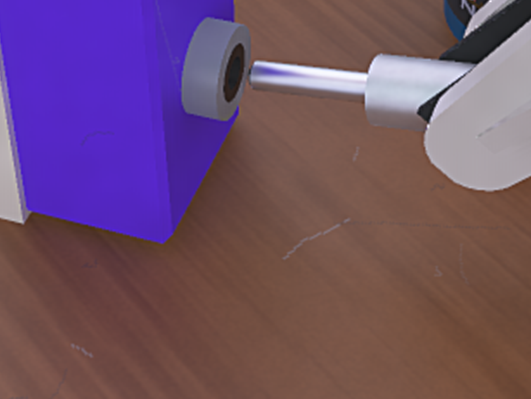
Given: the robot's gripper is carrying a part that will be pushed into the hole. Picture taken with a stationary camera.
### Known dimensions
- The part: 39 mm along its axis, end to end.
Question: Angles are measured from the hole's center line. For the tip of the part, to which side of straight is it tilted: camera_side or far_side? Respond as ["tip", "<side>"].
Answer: ["tip", "far_side"]

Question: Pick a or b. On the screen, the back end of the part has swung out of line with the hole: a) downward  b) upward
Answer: b

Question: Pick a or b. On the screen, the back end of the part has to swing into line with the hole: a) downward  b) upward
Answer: a

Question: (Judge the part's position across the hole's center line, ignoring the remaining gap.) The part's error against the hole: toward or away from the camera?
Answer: Away

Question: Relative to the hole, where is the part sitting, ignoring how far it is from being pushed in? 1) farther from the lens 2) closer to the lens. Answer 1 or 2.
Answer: 1

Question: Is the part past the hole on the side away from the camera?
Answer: Yes
